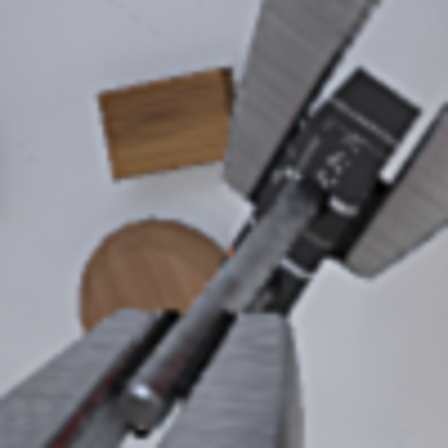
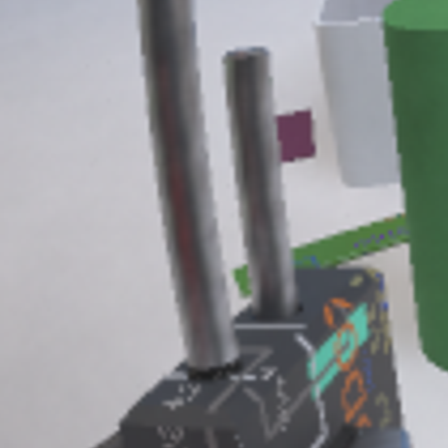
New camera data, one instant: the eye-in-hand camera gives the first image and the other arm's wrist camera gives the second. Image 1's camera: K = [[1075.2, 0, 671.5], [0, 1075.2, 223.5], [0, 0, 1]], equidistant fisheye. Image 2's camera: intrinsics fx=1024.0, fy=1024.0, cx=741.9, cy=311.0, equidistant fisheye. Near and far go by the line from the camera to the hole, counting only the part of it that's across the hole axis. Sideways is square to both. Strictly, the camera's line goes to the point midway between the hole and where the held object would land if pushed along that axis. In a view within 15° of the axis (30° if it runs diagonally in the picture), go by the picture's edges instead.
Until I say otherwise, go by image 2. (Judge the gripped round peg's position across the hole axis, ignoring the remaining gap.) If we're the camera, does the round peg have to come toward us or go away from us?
away from us
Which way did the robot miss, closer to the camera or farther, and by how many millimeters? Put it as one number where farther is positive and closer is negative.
-2 mm
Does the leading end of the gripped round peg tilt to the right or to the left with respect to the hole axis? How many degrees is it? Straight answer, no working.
0 deg
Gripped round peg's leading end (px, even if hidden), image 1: [308, 192]
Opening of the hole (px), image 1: [312, 200]
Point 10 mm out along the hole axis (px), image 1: [293, 223]
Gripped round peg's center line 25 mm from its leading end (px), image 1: [257, 257]
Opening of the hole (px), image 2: [213, 369]
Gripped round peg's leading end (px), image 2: [213, 362]
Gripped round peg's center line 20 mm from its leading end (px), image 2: [185, 189]
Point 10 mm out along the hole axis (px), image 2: [198, 286]
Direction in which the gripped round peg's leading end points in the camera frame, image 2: [0.00, 0.94, 0.35]
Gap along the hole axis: 1 mm
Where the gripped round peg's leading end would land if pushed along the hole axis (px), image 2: [216, 374]
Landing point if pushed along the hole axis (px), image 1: [310, 189]
